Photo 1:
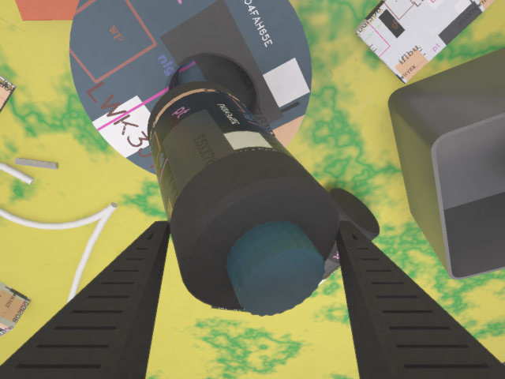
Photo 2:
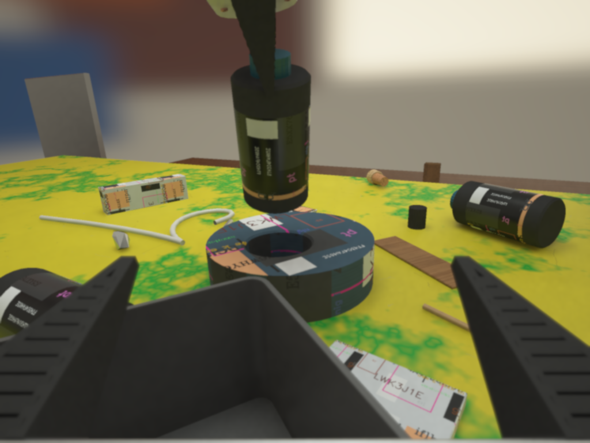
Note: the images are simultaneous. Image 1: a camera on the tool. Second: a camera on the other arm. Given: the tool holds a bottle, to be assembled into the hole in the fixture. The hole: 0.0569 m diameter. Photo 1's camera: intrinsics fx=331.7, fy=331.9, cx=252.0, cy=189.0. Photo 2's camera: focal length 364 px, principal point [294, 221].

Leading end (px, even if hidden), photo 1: [198, 130]
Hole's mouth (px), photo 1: [212, 102]
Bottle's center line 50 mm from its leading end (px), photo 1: [224, 177]
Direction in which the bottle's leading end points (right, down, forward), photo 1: [-0.34, -0.53, 0.77]
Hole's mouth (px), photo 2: [278, 242]
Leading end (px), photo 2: [276, 195]
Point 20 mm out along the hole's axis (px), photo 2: [277, 220]
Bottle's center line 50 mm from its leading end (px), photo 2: [273, 140]
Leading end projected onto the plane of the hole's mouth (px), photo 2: [278, 240]
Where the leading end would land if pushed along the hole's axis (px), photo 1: [206, 102]

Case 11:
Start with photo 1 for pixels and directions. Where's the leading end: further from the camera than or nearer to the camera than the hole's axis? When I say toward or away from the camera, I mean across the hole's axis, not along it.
Further

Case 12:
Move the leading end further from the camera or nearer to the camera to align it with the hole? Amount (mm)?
Nearer, 1.3 mm

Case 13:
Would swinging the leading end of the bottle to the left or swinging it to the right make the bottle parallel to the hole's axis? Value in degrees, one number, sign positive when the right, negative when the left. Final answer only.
19

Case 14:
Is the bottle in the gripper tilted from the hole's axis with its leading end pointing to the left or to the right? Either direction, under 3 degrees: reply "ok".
Left

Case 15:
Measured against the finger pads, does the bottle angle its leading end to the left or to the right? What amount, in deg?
Left, 20 degrees

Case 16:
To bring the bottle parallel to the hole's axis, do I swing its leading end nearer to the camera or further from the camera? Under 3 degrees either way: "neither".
Nearer

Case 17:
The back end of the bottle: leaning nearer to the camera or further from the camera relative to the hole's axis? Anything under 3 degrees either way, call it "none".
Nearer
